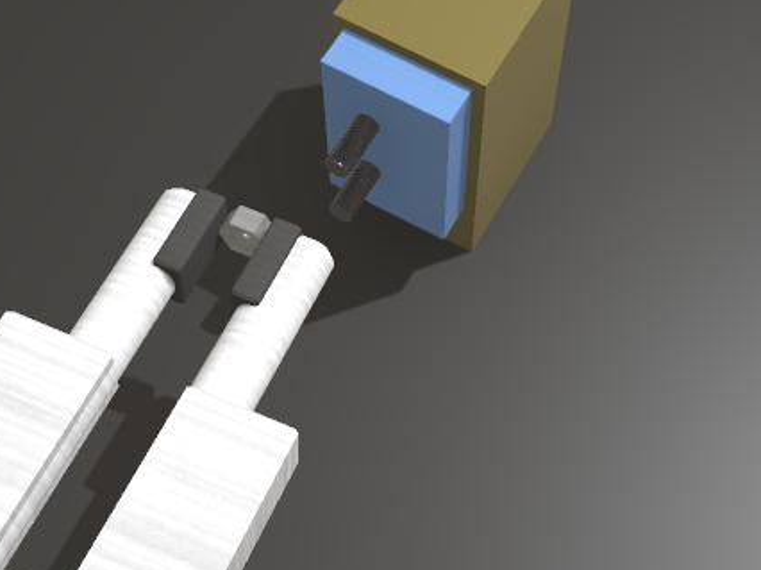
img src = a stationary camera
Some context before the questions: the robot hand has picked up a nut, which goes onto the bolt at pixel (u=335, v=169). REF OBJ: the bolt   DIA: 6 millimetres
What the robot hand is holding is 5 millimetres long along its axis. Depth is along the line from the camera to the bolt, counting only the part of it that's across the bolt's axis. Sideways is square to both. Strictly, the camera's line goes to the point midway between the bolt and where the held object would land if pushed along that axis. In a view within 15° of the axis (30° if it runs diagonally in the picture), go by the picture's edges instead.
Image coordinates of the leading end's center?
(254, 222)

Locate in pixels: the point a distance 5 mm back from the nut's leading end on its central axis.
(242, 241)

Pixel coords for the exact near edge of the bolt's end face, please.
(339, 164)

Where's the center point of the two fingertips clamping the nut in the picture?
(251, 224)

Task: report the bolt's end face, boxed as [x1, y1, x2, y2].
[324, 160, 347, 178]

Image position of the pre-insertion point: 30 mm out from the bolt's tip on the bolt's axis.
(257, 281)

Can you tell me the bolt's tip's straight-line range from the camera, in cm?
31.5 cm

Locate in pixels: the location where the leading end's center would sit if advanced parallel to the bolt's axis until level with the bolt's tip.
(304, 153)

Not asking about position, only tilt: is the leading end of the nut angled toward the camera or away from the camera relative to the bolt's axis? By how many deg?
away, 8°

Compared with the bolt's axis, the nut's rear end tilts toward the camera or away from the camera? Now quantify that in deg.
toward, 8°

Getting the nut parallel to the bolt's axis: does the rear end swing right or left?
left
